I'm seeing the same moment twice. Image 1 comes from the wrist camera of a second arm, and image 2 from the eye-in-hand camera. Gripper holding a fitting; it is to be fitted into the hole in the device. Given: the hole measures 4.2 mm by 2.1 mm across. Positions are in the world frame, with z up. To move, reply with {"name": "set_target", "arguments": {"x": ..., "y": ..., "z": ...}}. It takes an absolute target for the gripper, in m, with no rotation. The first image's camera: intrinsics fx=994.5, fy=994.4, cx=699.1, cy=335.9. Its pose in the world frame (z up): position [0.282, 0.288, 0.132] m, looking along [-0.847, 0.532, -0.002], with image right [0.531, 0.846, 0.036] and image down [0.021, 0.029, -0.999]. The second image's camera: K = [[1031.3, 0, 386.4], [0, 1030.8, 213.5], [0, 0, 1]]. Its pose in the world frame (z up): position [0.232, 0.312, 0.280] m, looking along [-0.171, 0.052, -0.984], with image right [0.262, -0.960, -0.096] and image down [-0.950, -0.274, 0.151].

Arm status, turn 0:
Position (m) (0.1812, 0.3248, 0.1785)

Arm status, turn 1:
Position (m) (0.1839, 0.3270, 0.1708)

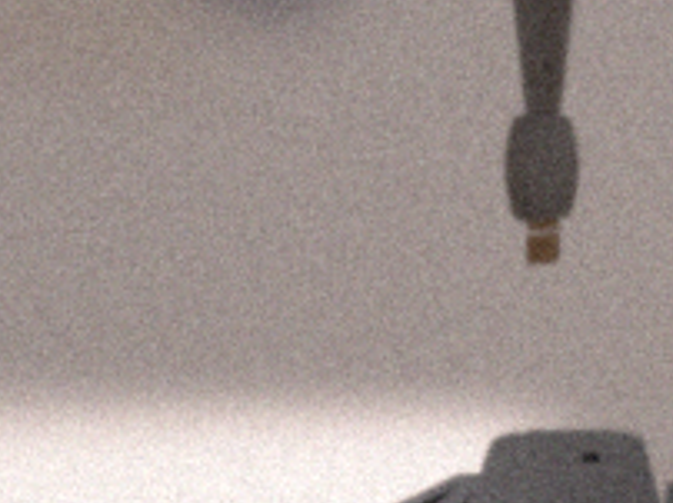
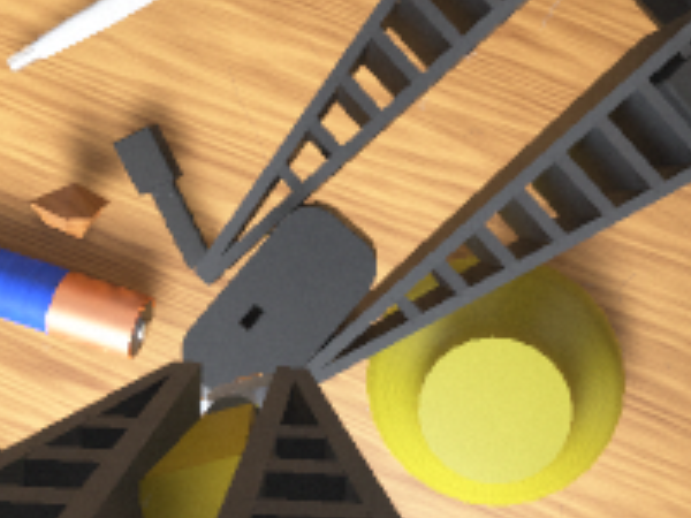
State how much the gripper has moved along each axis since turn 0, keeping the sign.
(0.0027, 0.0022, -0.0077)
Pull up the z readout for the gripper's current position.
0.1708 m
